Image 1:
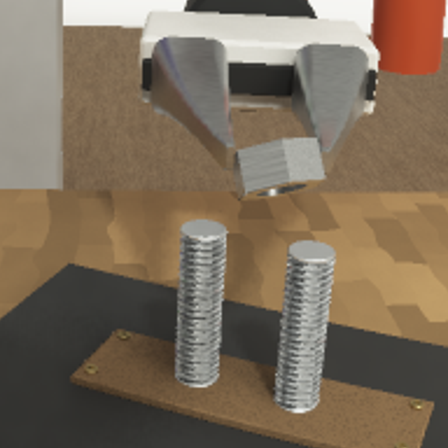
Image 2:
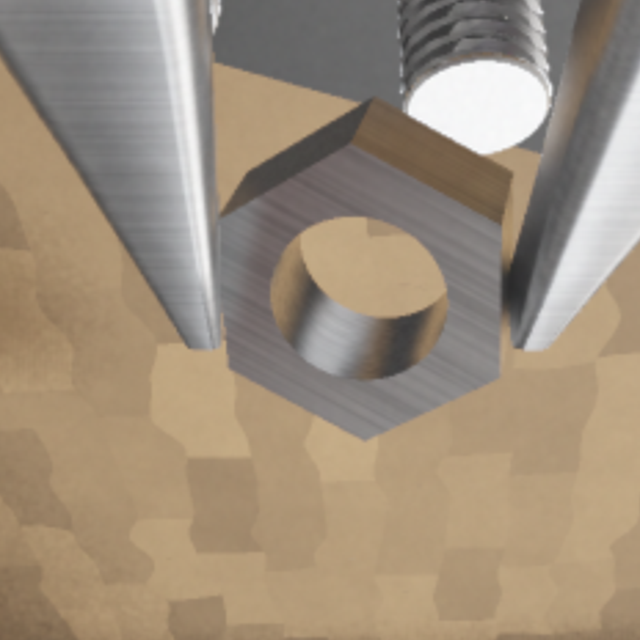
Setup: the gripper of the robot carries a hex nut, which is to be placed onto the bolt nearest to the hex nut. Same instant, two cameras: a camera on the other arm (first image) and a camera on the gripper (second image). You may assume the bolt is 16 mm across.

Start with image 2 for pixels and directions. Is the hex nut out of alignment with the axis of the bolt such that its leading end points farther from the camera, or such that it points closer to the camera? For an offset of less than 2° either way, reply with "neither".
farther
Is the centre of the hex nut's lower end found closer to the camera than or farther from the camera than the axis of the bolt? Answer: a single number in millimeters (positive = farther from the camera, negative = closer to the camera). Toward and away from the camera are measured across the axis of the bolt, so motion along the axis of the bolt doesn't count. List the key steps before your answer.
Image 2: leading end at [381, 242], bolt at [476, 110]
Image 1: leading end at [281, 190], bolt at [311, 250]
Let g be the gap along the axis, d the offset away from image 2's camera, and s the offset to the right in image 2
s ≈ -10.5 mm
In image 2 it looks 11.5 mm out along the axis: 0.76 g + 0.65 d + 0.03 s = 11.5
In image 1 it looks 17.7 mm out along the axis: 0.91 g - 0.4 d + 0.12 s = 17.7
Solving: g = 19.0 mm, d = -4.1 mm
Answer: -4.1
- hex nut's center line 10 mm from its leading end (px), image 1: [275, 159]
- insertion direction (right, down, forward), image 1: [-0.05, 0.94, 0.34]
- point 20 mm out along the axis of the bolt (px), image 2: [490, 265]
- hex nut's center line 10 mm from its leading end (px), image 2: [364, 284]
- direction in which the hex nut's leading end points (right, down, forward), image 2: [0.22, -0.52, 0.83]
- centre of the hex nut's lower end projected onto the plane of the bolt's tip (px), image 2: [374, 93]
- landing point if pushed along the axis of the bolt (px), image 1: [277, 245]
